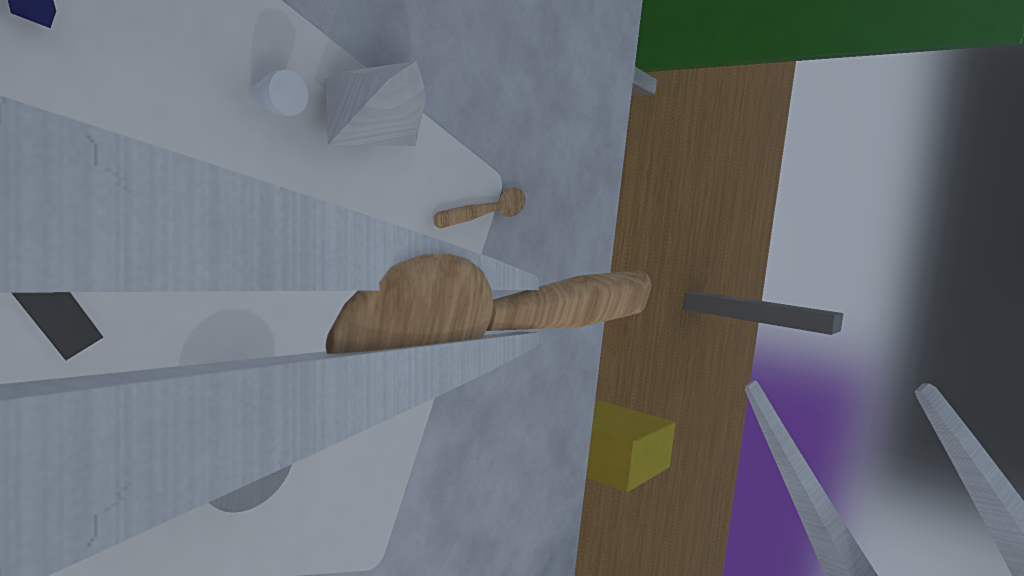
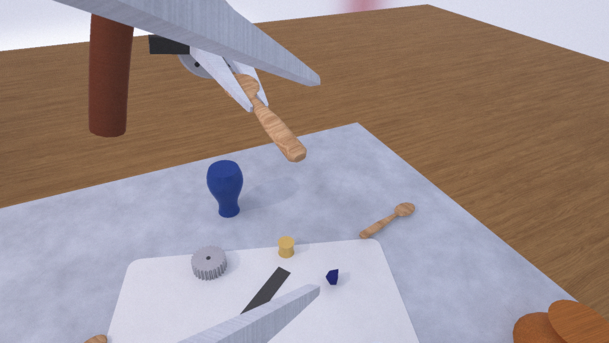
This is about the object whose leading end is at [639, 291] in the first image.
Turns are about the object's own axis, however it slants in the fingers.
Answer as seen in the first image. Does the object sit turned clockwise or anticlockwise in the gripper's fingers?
Clockwise

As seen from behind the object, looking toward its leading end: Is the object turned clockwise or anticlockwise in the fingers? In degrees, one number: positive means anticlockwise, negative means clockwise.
-20
